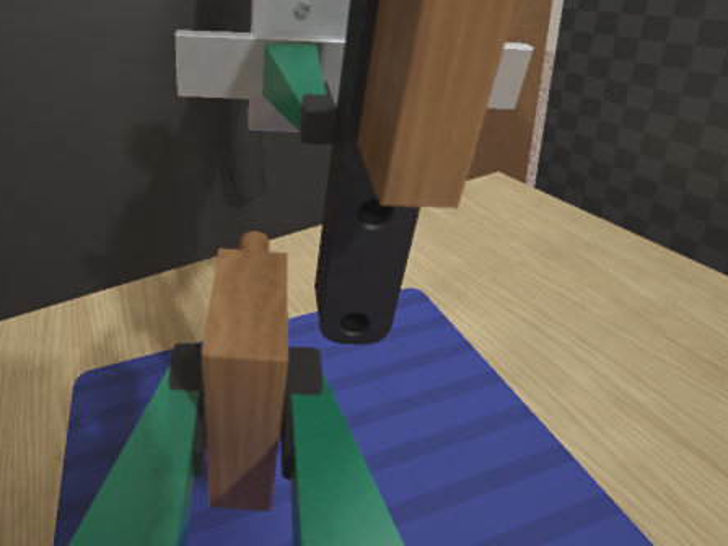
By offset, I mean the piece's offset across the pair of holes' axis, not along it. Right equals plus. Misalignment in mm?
-30.1 mm

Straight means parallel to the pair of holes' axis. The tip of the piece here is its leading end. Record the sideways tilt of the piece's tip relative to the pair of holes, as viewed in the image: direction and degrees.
Right, 3°

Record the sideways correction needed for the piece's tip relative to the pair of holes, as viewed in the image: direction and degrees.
Left, 3°

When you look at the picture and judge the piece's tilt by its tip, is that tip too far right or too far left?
The tip is too far right.

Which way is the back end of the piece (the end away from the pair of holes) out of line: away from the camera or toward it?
Away from the camera
